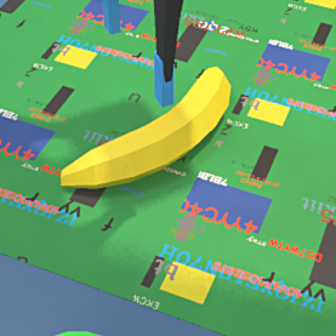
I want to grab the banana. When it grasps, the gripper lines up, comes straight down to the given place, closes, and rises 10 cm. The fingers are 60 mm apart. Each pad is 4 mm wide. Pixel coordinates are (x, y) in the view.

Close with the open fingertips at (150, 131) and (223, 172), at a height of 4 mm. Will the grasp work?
Yes.
